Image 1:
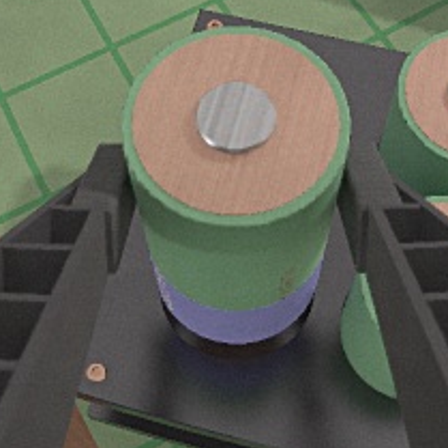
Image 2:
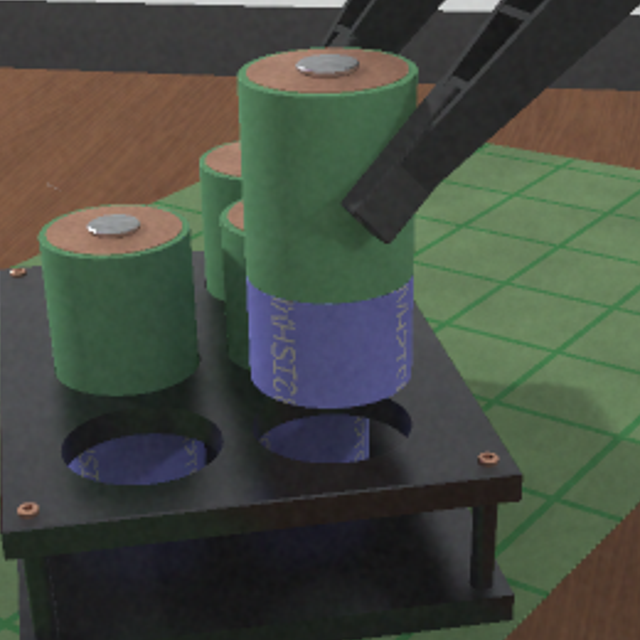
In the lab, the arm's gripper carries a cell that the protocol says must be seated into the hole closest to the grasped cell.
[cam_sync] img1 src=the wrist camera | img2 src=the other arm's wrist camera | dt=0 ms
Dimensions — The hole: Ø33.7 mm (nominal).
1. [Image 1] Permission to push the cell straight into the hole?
Yes. It's lined up and straight, so slide it straight in.
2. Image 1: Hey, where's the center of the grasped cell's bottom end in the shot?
(237, 266)
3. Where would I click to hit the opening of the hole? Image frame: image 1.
(237, 284)
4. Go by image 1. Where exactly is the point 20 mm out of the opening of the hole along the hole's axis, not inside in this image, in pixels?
(237, 252)
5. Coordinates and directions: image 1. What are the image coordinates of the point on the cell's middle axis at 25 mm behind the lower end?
(236, 218)
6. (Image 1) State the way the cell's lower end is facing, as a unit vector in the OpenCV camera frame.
[0.03, 0.60, 0.80]
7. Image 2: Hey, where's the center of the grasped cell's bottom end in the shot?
(331, 372)
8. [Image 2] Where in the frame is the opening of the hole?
(331, 423)
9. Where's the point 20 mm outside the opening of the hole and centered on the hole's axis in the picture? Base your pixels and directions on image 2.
(330, 336)
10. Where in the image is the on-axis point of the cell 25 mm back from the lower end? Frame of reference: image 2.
(329, 257)
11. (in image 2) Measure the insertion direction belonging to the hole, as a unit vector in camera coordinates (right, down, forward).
[0.03, 0.83, 0.55]
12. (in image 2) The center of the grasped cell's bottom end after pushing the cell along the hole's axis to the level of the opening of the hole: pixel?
(331, 423)
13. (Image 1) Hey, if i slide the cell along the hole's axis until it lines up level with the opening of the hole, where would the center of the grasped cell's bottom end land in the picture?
(237, 284)
